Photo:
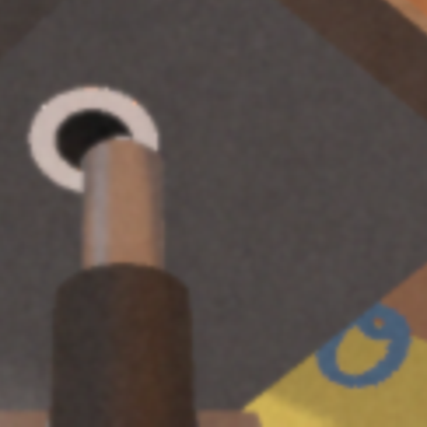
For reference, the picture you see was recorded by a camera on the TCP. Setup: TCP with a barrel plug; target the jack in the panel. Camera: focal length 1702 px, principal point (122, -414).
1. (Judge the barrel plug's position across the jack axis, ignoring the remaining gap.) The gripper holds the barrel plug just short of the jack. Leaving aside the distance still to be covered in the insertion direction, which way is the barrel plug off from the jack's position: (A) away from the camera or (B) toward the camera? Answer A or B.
B
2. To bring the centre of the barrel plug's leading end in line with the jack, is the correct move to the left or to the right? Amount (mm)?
2.1 mm left
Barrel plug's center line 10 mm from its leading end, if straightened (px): (115, 258)
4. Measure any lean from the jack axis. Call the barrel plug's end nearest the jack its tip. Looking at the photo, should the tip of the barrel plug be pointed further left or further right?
It should be pointed further right.
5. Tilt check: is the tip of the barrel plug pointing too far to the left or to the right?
left
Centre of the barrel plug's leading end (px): (122, 153)
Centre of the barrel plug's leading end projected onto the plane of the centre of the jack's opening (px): (125, 113)
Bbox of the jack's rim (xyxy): [54, 108, 133, 173]
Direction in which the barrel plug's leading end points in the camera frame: [0.00, -0.60, 0.80]
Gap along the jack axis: 4.3 mm
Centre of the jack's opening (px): (93, 141)
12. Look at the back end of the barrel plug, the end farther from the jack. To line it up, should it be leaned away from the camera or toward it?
Toward it
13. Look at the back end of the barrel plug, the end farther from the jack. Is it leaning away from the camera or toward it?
Away
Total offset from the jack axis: 3.4 mm
